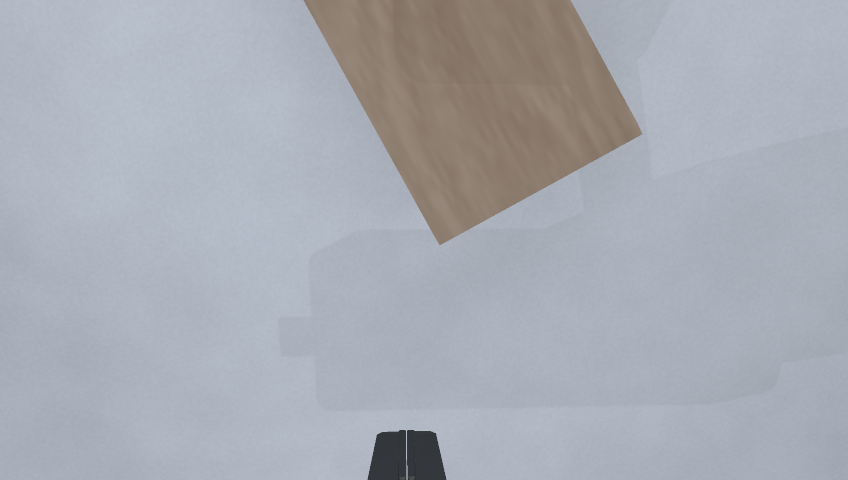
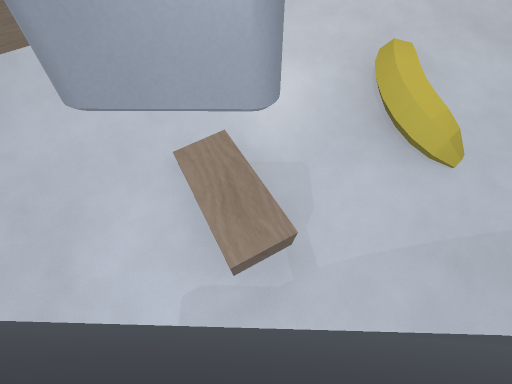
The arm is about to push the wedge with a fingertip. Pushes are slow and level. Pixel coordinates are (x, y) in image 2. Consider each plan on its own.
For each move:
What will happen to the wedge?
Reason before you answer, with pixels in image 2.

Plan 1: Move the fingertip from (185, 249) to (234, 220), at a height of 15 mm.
Center of mass: (236, 207)
Looking along the push, its line passes 8 mm right of the center of mass.
Pushing on the right turns it counterclockwise.
Answer: It slides, and turns counterclockwise by about 20° (seen from above).

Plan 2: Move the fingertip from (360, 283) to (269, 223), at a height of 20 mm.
Center of mass: (236, 207)
The line of the push goes through the center of mass.
That leaves almost no lever to turn it.
Answer: It slides along with almost no turn.
